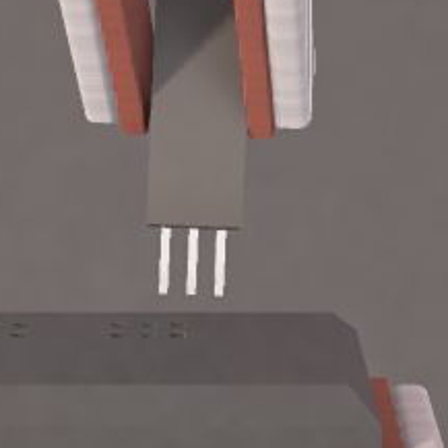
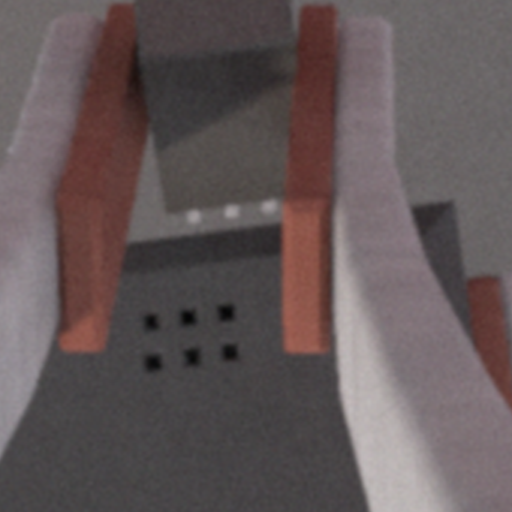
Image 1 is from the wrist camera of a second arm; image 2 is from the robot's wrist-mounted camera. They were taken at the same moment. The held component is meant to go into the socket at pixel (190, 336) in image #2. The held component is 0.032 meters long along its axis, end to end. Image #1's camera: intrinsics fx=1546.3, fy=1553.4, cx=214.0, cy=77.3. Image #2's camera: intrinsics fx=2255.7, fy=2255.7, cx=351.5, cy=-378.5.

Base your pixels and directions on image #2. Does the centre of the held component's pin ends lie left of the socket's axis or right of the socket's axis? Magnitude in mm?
Right, 2.4 mm
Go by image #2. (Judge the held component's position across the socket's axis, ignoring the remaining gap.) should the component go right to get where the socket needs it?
no
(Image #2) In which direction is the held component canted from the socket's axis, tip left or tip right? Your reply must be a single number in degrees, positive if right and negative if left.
-1
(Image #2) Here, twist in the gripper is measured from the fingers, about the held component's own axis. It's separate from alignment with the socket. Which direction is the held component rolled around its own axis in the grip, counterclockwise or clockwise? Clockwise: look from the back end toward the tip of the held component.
Counterclockwise
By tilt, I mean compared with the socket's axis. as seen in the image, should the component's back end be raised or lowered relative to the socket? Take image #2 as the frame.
it should be lowered.
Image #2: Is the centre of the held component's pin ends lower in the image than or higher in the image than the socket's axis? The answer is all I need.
Higher
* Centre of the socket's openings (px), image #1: (148, 329)
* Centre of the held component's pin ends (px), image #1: (190, 291)
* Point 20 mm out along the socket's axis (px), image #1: (146, 102)
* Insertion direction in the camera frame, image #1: [0.00, 0.98, 0.18]
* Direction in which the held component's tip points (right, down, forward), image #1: [-0.04, 1.00, 0.02]
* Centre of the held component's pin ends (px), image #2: (229, 193)
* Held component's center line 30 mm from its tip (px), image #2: (213, 18)
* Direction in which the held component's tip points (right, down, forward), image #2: [-0.02, 0.54, 0.84]
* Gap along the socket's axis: 0.5 mm
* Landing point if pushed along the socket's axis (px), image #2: (230, 194)
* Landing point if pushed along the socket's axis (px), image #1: (190, 297)
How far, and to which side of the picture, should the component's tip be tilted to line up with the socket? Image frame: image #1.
3° to the right
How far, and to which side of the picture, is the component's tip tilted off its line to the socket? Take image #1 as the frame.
3° to the left
